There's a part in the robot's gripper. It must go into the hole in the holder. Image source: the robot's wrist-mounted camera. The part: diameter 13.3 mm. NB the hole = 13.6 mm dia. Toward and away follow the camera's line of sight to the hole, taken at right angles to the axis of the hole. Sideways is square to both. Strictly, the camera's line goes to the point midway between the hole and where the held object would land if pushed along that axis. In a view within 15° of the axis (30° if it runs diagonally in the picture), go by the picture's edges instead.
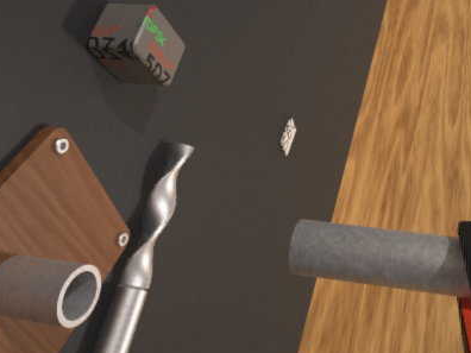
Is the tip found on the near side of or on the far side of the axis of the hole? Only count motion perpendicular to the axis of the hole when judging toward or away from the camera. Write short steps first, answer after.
Tip at [298, 246], hole at [80, 295]
Gap along the axis ≈ 68.5 mm
Pushed straight in, it lands at [62, 216]
Its miss has a component of 43.1 px to the near side
Scale that way ≈ 2.42 px/mm
Offset = 43.1 / 2.42 = 17.8 mm
So: Near side
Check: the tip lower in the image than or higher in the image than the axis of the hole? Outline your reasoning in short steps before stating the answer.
Tip at [298, 246], hole at [80, 295]
Gap along the axis ≈ 68.5 mm
Pushed straight in, it lands at [62, 216]
Its miss has a component of 77.1 px toward the top of the picture
Scale that way ≈ 3.87 px/mm
Offset = 77.1 / 3.87 = 19.9 mm
So: Higher
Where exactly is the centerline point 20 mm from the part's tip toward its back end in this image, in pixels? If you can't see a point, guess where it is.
[376, 256]
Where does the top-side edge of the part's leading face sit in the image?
[303, 219]
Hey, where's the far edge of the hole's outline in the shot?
[95, 296]
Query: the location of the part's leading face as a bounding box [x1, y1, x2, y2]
[289, 219, 306, 274]
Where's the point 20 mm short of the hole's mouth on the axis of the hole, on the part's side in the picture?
[141, 305]
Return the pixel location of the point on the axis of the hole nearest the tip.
[303, 331]
